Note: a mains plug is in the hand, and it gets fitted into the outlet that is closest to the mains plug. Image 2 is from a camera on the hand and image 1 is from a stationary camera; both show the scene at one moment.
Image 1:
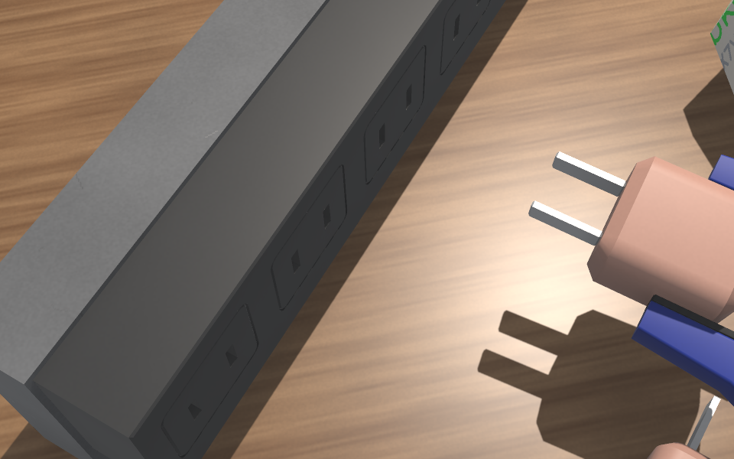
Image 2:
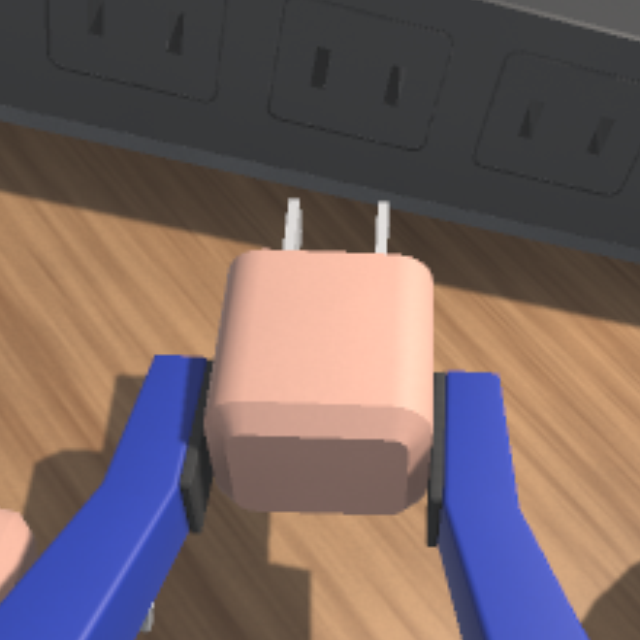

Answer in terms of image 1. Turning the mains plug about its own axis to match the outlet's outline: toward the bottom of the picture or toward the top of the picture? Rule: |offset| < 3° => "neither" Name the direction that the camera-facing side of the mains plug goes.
up
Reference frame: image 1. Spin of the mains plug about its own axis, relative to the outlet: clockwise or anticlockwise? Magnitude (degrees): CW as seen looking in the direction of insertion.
11.4° anticlockwise
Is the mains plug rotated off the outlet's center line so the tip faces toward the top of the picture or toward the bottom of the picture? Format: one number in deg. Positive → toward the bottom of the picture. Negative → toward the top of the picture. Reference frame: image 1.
-0.3
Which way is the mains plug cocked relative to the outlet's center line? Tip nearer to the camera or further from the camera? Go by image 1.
nearer
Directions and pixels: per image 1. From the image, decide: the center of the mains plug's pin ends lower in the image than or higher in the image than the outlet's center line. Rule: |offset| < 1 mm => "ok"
ok
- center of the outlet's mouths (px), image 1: (395, 116)
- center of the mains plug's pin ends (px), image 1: (542, 183)
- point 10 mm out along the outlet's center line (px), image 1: (434, 133)
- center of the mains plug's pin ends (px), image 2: (339, 215)
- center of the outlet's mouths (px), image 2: (358, 77)
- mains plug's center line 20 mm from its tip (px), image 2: (331, 317)
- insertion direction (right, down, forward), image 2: [0.04, -0.77, 0.63]
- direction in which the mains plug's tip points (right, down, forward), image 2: [0.02, -0.82, 0.57]
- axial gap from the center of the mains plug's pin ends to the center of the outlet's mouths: 0.0369 m
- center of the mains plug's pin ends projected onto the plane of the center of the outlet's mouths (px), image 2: (357, 79)
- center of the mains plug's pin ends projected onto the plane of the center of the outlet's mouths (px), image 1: (395, 117)
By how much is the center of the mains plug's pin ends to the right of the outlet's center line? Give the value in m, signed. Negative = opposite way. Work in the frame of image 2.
-0.0001
